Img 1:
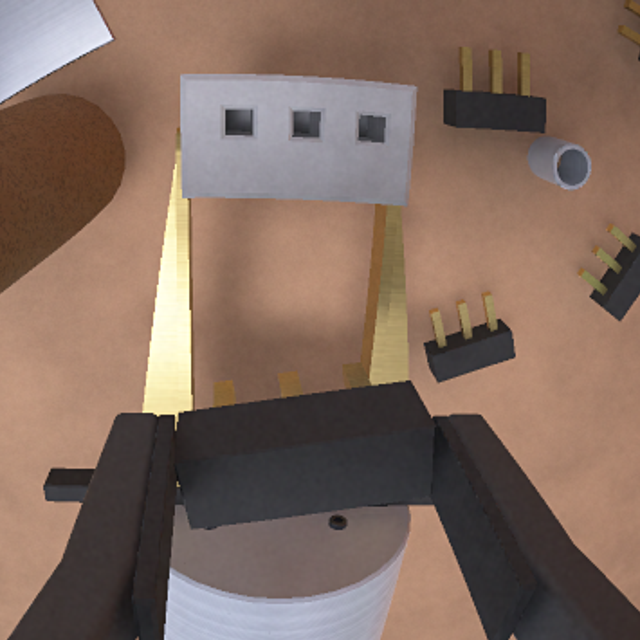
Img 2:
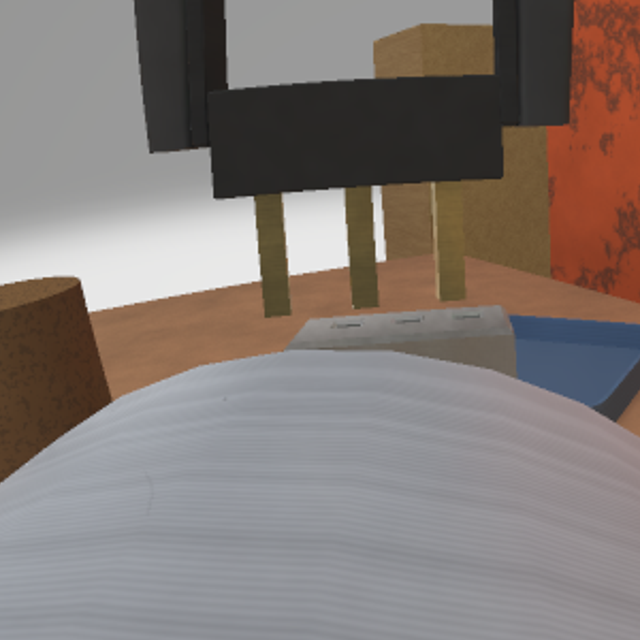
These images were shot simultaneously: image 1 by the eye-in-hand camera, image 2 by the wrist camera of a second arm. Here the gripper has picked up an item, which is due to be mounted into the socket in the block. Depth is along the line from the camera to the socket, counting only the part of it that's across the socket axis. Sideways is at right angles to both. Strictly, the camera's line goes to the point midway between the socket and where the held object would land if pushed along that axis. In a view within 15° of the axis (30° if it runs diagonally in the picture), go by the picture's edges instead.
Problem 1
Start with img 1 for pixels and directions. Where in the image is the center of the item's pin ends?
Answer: (288, 380)

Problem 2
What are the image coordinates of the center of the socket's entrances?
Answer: (307, 124)

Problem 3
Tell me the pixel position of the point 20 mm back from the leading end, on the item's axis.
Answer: (301, 441)

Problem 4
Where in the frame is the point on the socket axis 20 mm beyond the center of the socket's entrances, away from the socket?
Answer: (323, 130)

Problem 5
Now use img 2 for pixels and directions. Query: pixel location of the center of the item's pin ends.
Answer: (365, 305)

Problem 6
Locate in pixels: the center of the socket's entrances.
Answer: (407, 319)

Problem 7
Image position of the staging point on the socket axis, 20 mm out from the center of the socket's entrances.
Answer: (399, 218)

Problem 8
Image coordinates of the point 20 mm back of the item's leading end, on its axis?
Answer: (356, 159)

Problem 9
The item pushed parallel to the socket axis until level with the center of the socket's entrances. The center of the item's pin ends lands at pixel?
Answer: (373, 387)

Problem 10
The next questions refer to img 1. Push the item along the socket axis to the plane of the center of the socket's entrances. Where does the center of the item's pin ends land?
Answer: (283, 354)

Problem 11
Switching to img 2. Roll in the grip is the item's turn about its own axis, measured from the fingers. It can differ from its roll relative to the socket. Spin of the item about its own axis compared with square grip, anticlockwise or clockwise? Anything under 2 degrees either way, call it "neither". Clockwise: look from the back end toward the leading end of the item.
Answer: anticlockwise

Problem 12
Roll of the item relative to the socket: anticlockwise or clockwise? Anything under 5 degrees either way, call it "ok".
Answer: anticlockwise

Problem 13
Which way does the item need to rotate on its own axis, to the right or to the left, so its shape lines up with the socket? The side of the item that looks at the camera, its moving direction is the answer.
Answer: left

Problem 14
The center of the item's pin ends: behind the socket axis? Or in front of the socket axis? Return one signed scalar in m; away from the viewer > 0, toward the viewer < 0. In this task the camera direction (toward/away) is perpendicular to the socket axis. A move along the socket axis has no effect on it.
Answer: -0.0452

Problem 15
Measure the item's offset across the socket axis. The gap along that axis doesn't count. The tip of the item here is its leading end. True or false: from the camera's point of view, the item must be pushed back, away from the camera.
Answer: True

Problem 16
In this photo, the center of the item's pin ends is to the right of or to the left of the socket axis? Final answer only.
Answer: left

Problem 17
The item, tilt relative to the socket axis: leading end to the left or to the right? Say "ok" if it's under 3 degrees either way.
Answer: ok

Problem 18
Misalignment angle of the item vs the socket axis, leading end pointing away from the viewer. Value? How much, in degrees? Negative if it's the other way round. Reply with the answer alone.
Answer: 1

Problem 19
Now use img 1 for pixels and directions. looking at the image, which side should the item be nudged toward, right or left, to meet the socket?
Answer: right

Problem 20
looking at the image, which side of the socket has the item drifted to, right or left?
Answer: left
